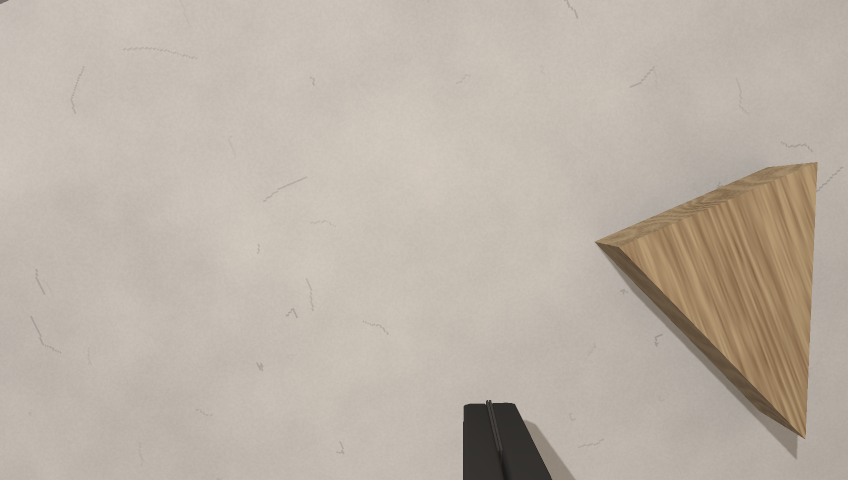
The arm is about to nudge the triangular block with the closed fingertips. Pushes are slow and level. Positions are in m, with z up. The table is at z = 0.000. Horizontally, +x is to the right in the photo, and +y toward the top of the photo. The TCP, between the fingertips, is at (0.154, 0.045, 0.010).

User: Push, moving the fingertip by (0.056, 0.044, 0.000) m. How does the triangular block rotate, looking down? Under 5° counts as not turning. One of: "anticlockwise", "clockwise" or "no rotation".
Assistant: clockwise

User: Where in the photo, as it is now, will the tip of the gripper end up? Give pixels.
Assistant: (687, 266)
